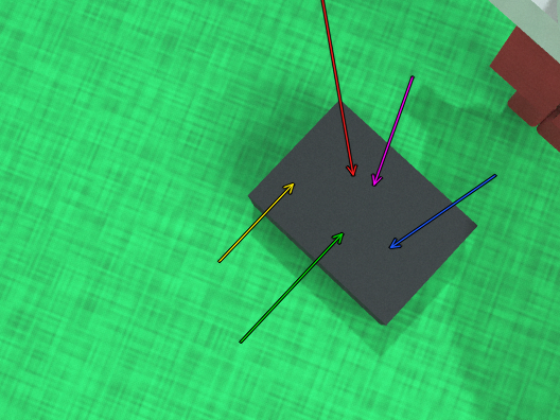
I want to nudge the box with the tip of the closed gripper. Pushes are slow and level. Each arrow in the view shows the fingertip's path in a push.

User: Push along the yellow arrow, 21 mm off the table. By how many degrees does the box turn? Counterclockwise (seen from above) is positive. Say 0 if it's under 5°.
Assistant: -22
